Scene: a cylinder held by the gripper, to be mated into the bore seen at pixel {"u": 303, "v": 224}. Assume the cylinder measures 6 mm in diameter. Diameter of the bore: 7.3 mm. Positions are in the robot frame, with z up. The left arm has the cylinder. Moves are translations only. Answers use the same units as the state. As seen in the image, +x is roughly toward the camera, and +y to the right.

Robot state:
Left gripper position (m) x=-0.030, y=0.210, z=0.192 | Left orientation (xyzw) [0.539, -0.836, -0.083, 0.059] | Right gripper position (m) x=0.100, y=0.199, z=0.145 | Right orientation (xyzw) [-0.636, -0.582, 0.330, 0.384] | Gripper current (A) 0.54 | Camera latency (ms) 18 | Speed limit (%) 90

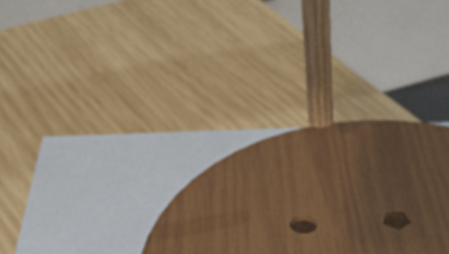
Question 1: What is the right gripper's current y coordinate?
0.199
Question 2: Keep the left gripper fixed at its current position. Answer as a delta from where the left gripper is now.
x=0.000, y=0.000, z=0.000
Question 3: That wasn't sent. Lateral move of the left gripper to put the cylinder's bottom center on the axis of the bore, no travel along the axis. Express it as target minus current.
x=0.008, y=-0.005, z=0.000
